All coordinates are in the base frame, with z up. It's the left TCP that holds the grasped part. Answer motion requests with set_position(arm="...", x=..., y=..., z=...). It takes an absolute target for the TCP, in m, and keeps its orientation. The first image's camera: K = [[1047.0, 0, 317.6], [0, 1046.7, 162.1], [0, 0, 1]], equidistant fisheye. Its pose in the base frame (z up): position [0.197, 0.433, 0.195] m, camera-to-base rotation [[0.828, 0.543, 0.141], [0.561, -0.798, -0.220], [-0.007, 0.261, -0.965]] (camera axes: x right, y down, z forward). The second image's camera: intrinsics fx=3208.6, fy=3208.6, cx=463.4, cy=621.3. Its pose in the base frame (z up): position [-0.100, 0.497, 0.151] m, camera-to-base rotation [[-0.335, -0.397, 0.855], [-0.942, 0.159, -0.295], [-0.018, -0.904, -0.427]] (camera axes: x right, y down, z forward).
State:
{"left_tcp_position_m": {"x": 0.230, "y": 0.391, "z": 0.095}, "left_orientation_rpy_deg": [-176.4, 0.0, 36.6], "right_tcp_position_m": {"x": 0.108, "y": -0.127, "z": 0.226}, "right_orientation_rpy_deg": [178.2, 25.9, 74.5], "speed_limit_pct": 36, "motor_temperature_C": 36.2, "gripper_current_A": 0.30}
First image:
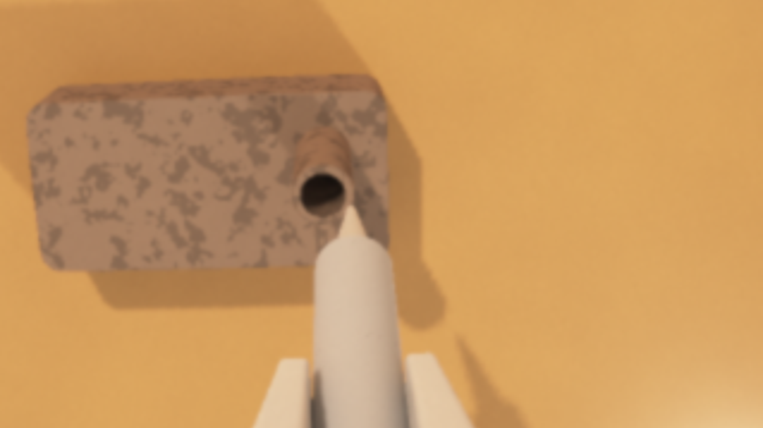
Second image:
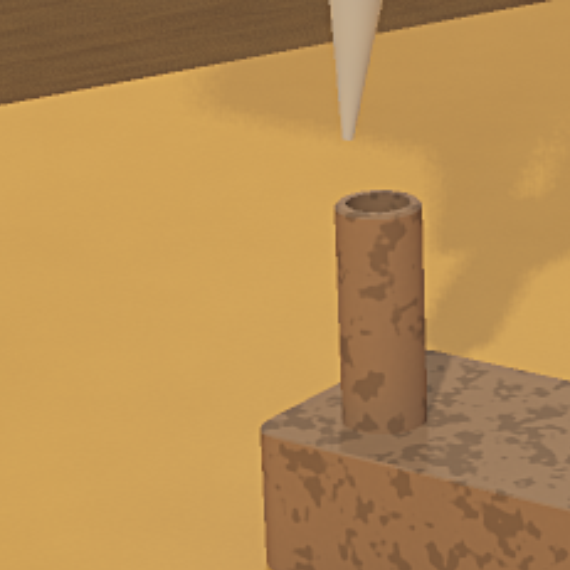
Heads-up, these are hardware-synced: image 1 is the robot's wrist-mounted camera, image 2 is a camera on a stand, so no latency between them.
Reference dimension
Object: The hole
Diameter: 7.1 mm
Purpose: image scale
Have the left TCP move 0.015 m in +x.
set_position(arm="left", x=0.245, y=0.391, z=0.095)

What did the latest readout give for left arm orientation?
[-176.4, 0.0, 36.6]
